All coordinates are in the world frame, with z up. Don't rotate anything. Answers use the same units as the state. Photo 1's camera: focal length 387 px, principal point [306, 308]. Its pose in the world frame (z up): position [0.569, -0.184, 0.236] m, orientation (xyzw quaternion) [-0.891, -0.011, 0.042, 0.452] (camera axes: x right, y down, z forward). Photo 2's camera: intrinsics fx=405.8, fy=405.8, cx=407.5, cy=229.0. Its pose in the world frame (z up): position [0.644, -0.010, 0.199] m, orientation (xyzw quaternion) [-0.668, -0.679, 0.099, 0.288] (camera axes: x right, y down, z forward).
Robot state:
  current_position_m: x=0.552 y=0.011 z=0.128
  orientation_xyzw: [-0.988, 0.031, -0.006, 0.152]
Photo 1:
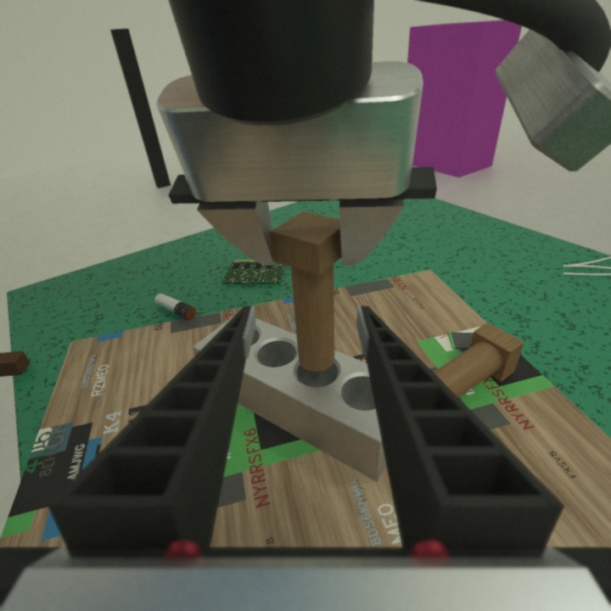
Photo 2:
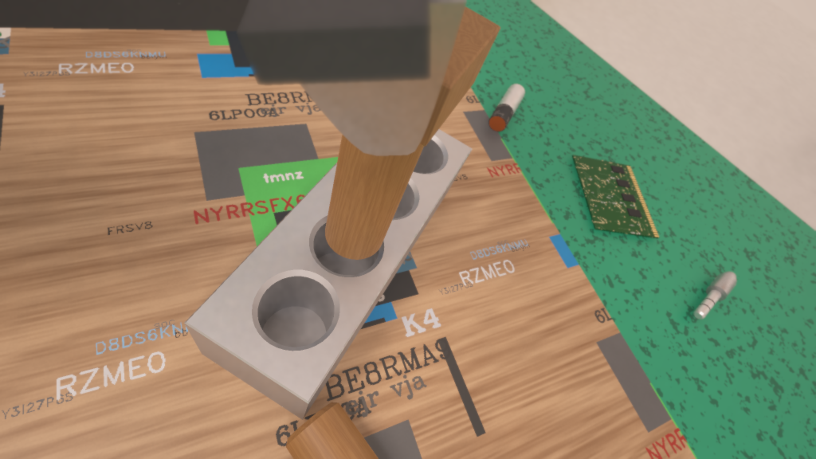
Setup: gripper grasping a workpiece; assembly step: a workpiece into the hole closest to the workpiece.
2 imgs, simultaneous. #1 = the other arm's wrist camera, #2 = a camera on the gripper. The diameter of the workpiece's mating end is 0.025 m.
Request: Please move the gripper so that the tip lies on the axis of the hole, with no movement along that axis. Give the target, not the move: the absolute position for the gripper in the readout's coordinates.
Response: x=0.552 y=0.009 z=0.128
